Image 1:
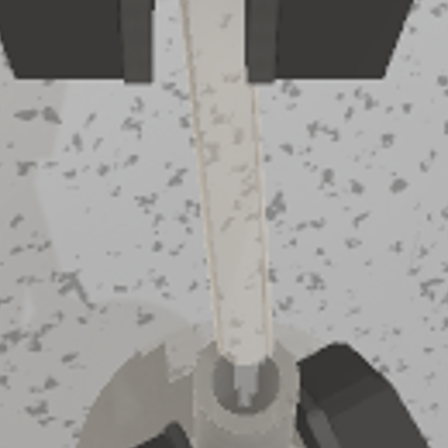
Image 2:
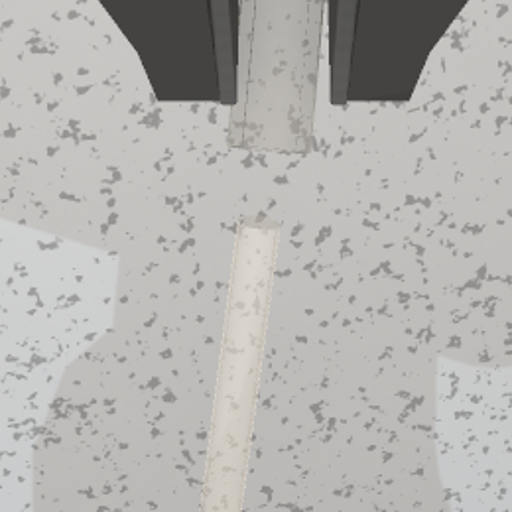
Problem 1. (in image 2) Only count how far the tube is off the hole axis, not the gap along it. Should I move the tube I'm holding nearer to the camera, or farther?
I should move it nearer.

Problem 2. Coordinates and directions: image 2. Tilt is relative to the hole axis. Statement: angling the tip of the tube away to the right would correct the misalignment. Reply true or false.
false

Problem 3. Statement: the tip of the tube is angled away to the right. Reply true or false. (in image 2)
true

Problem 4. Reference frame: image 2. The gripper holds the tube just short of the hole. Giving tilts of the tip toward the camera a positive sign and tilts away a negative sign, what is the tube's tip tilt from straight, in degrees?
+12.0°
